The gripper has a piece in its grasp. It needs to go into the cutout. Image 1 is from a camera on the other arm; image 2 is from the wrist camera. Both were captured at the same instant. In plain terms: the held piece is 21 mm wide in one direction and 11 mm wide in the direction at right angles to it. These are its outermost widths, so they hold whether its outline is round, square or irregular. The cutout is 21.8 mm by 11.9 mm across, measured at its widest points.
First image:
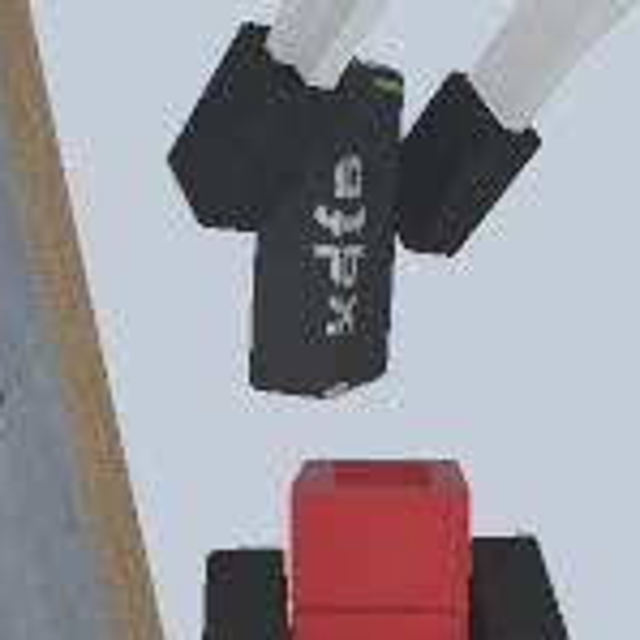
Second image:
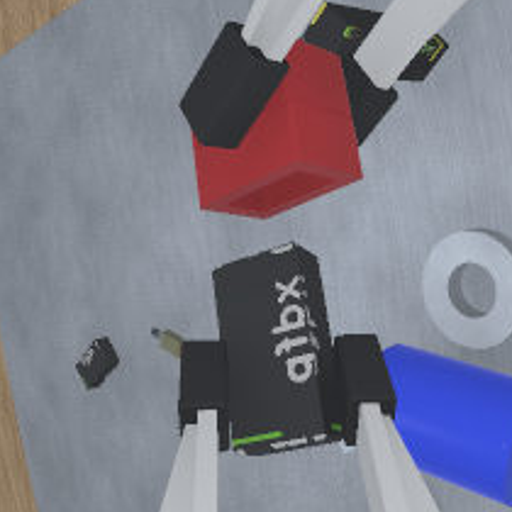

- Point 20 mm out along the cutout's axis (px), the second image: (293, 288)

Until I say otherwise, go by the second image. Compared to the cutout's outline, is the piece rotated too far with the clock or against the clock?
with

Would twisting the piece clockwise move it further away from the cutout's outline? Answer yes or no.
Yes
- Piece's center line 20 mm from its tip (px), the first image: (329, 231)
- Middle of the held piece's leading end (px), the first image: (320, 384)
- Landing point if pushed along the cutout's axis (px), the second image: (258, 218)
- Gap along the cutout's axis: 10 mm
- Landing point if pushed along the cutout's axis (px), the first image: (321, 459)

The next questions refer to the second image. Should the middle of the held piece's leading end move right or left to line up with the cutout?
Right

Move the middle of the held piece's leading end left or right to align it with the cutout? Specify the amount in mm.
5 mm right
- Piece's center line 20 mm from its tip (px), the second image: (276, 346)
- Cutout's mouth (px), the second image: (280, 192)
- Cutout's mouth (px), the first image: (380, 474)

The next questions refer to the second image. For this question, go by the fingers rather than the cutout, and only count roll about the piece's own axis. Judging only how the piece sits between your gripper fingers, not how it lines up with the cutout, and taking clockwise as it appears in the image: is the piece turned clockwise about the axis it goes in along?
No
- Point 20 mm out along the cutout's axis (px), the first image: (379, 305)
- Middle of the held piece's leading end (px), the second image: (264, 259)

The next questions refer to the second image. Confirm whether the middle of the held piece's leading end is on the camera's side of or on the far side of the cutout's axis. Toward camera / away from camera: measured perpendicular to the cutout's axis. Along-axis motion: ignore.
Far side

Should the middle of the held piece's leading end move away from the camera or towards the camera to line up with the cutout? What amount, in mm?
16 mm towards

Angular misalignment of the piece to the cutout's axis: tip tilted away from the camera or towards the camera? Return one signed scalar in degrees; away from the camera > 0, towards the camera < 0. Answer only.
7

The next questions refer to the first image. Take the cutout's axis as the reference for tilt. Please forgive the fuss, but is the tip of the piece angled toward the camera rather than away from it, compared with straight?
No
